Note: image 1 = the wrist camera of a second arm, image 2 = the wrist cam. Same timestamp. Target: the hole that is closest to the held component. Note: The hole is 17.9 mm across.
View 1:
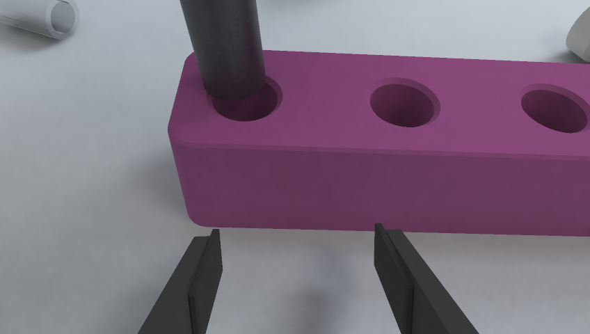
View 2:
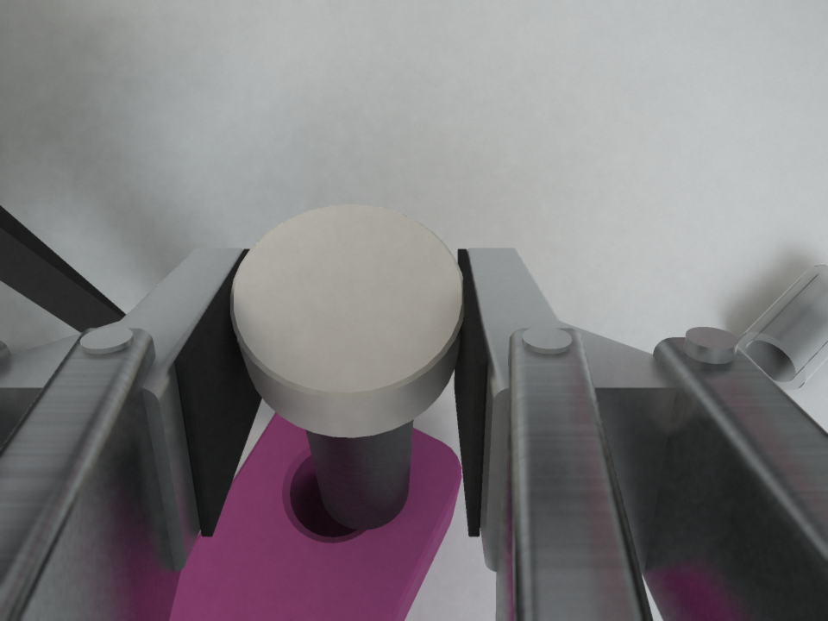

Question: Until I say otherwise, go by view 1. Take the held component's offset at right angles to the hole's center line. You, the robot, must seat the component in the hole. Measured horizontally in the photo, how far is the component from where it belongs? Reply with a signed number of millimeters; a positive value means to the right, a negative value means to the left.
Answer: -2.5 mm
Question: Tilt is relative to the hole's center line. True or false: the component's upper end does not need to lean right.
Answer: false
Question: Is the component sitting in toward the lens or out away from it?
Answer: out
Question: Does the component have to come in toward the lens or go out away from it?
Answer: in
